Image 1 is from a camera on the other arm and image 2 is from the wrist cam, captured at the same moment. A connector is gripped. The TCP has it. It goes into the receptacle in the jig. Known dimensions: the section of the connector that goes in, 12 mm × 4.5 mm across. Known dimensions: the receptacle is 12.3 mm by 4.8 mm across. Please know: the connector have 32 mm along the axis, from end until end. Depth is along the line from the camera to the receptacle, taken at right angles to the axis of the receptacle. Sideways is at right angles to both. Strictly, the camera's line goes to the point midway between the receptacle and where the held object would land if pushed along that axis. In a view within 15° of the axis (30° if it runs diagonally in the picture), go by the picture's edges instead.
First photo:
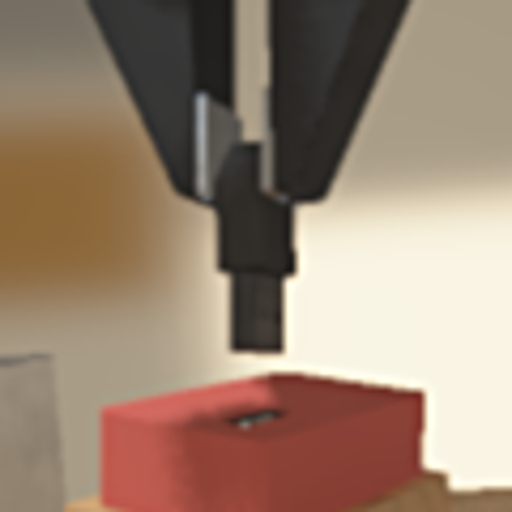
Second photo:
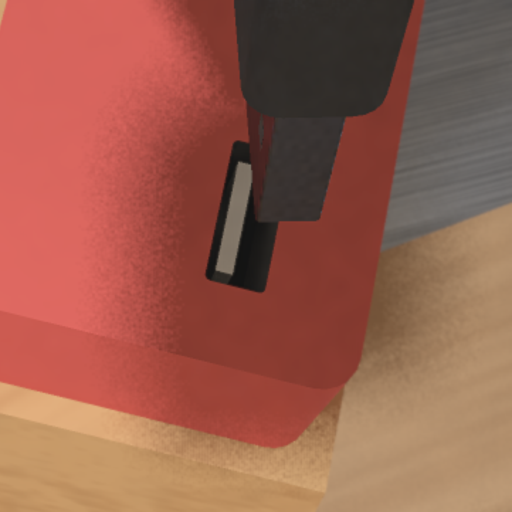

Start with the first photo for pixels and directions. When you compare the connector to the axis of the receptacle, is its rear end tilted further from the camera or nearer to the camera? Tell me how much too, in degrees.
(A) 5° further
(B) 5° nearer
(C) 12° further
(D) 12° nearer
C

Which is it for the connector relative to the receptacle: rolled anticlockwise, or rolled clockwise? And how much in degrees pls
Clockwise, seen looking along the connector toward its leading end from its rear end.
Anticlockwise, 13°

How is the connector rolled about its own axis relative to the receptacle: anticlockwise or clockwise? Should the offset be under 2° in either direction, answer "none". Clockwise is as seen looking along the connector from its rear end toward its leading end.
Anticlockwise
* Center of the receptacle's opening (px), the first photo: (257, 417)
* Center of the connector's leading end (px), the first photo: (258, 354)
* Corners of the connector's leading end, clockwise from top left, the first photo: (228, 352), (256, 351), (286, 355), (260, 356)
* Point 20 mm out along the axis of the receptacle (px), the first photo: (260, 287)
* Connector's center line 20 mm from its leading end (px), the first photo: (256, 223)
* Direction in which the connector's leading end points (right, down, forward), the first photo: [0.02, 1.00, -0.06]
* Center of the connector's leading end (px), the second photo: (281, 153)
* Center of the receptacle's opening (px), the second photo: (248, 215)
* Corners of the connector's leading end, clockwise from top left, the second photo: (244, 87), (306, 86), (320, 223), (255, 224)
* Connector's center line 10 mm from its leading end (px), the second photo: (301, 52)
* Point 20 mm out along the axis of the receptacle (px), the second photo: (321, 71)
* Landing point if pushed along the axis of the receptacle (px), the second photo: (248, 217)
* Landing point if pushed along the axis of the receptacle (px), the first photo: (256, 417)

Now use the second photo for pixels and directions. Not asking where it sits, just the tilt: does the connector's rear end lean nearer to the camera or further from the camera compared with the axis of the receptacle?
Further

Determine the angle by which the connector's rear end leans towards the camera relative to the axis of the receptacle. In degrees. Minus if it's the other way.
-6
